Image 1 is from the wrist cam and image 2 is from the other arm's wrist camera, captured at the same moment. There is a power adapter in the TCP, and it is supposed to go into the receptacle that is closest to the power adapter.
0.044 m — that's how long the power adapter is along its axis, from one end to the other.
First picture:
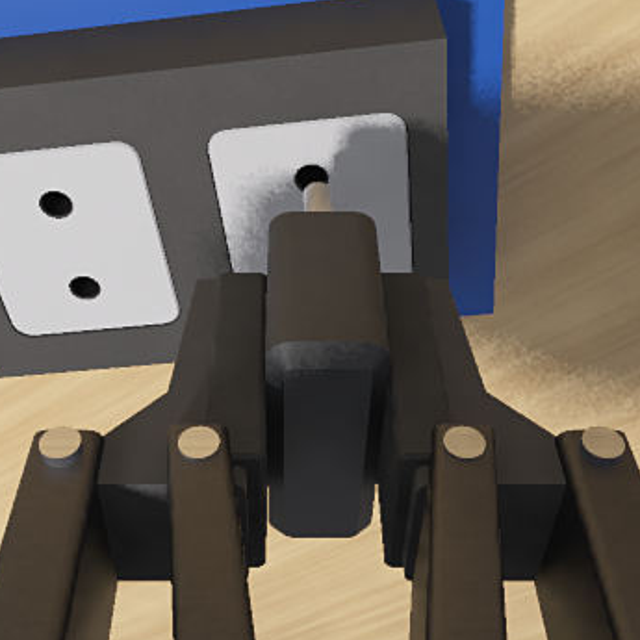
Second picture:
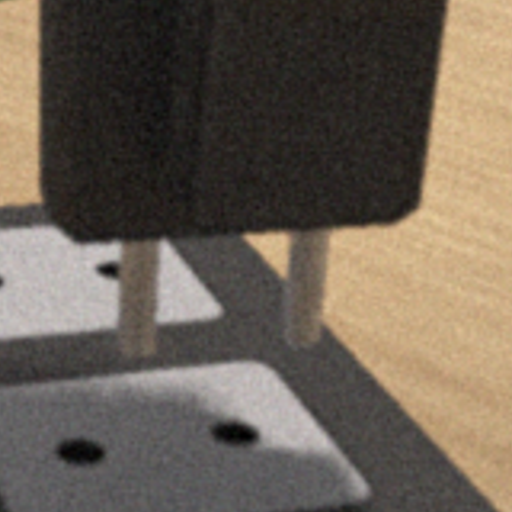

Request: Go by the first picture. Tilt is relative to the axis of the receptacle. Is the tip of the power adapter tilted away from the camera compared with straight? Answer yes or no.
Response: no
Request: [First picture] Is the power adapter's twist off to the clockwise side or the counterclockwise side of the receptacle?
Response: clockwise
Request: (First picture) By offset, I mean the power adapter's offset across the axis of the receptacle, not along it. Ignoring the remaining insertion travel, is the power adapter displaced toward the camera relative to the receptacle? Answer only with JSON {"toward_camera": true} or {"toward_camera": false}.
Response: {"toward_camera": true}
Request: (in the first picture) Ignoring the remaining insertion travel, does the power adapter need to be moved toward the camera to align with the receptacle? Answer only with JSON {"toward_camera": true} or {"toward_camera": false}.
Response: {"toward_camera": false}
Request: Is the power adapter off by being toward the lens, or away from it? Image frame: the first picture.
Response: Toward the lens, 6.0 mm.
